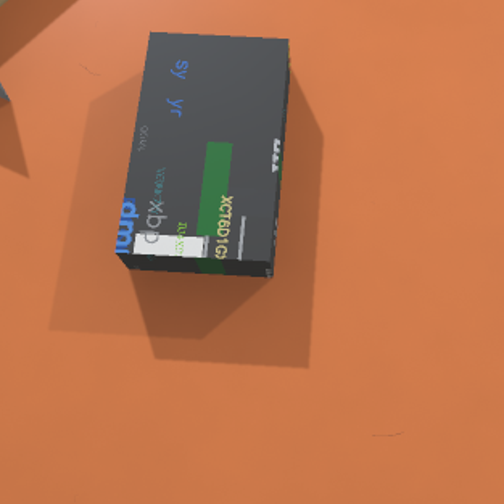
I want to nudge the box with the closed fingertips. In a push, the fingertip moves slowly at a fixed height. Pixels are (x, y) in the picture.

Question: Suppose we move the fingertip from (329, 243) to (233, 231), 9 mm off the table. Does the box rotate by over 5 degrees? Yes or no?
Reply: Yes
